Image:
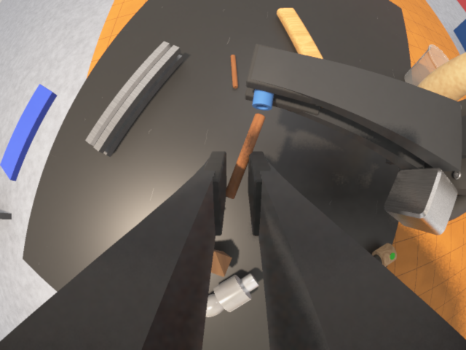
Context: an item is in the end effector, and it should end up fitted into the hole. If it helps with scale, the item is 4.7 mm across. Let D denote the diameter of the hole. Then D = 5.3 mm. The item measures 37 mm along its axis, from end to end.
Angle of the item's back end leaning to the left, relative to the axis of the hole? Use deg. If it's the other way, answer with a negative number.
+12
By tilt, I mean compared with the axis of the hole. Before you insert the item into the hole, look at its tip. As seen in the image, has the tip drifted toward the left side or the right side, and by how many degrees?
The right side, 12 degrees
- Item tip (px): [260, 115]
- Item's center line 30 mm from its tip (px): [235, 180]
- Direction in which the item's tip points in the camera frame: [0.36, -0.93, -0.01]
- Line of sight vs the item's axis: 73 deg
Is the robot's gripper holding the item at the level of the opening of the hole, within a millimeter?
No
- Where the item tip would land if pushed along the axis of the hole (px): [261, 108]
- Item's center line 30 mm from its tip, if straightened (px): [249, 184]
